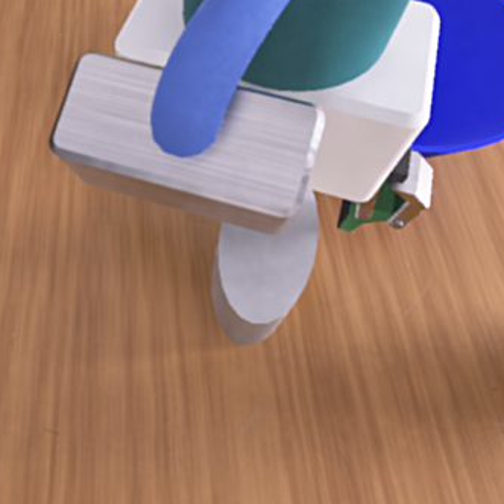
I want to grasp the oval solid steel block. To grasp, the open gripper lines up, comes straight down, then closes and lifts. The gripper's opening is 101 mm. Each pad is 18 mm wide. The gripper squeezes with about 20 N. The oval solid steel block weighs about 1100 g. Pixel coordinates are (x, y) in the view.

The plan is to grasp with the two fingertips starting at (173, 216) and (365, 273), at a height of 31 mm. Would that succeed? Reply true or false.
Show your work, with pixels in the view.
Way in: clear.
The fingers overlap it by 10 mm from their tips.
Width at the pads: 47 mm
Once gripped, the pads press on it head-on.
Weight: about 1100 g
Center of mass: (261, 250), 1 mm horizontally from the middle of where it's gripped
The pads can hold that.
Answer: true
